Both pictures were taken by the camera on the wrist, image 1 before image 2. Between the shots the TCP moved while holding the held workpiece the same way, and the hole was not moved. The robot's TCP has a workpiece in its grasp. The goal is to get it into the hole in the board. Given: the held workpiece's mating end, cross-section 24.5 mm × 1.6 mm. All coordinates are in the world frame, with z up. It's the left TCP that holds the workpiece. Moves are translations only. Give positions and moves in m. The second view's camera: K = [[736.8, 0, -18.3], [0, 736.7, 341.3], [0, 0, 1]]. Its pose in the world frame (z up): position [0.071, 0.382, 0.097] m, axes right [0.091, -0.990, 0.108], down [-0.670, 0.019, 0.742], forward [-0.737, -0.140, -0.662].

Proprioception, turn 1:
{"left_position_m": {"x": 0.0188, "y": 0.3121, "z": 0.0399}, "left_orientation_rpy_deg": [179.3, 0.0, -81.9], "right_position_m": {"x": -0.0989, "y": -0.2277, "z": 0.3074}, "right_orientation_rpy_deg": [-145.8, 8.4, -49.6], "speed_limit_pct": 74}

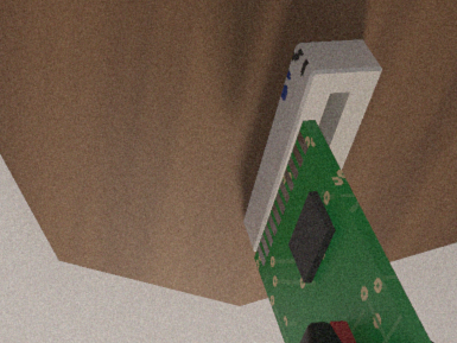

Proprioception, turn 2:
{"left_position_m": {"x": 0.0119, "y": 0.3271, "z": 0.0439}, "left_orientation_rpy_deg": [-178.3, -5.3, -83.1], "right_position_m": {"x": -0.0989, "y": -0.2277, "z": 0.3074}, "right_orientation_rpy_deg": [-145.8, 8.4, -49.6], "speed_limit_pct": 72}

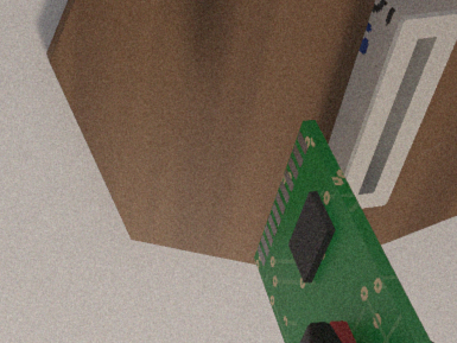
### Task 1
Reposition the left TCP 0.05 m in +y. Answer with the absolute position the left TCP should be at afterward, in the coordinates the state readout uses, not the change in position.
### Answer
{"x": 0.0119, "y": 0.3771, "z": 0.0439}
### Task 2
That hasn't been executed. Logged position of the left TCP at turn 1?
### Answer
{"x": 0.0188, "y": 0.3121, "z": 0.0399}
